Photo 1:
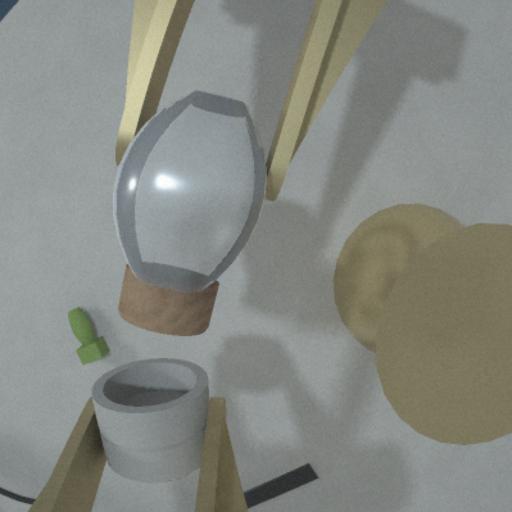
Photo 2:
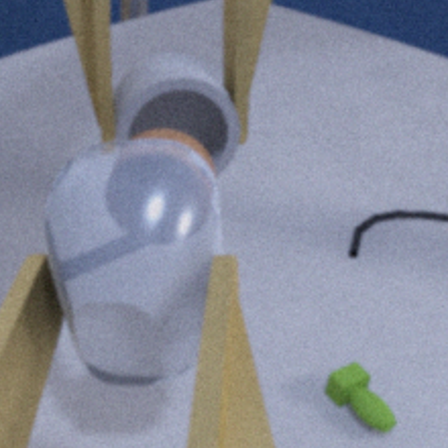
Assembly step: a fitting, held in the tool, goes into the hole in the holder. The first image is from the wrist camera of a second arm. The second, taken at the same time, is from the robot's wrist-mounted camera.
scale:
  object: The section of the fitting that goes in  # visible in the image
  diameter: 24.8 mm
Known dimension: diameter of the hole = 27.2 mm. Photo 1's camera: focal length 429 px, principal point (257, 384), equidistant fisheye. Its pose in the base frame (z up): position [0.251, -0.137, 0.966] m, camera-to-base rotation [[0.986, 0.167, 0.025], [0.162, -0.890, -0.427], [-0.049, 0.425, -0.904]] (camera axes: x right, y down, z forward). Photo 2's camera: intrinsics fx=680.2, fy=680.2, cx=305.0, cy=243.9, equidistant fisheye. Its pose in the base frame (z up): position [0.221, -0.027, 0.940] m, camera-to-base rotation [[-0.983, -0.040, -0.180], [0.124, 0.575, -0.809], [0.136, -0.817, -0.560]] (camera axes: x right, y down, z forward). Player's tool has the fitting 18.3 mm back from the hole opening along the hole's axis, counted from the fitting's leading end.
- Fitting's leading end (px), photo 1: (162, 320)
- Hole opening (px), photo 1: (149, 382)
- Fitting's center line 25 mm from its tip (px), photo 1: (183, 228)
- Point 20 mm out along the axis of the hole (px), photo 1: (141, 315)
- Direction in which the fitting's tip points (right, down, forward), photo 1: [-0.26, 0.89, 0.37]
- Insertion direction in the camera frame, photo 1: [0.01, 0.89, 0.46]
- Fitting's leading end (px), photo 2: (165, 171)
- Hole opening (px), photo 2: (178, 137)
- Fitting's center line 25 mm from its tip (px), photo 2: (148, 233)
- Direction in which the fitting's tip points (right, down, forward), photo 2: [-0.02, -0.62, 0.79]
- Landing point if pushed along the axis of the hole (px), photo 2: (157, 140)
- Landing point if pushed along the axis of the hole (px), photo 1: (169, 381)
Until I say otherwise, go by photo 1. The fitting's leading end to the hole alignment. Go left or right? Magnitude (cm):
0.57 cm left
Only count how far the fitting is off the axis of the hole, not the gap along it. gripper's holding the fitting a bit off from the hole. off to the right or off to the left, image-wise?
to the right
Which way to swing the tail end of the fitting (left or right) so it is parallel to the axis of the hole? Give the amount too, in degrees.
16.6° left
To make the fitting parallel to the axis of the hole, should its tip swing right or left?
Right
